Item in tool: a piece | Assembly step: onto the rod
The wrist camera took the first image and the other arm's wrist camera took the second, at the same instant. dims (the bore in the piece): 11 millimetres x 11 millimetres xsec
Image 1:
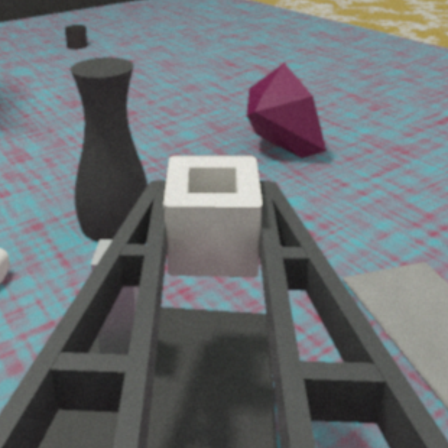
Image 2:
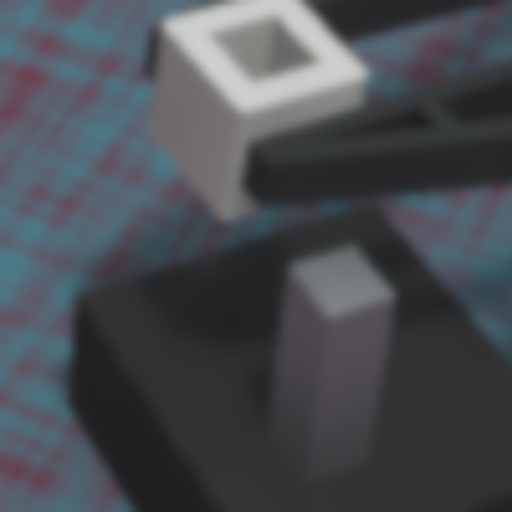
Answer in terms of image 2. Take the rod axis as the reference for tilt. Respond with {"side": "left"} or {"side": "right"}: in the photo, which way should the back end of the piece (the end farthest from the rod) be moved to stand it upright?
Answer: {"side": "left"}

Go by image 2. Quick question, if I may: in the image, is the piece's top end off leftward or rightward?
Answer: It is off 2° rightward.

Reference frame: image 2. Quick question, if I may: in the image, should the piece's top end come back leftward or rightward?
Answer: It should come back 2° leftward.

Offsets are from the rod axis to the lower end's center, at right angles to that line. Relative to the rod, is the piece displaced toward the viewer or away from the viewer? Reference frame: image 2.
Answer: Away from the viewer

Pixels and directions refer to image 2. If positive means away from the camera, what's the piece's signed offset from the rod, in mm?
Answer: +18.3 mm

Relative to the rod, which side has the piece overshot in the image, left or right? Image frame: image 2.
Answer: Left

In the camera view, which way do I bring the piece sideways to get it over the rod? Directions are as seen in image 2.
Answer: To the right

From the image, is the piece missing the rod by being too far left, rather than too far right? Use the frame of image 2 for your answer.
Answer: Yes

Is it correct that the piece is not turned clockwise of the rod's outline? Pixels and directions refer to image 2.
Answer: Yes
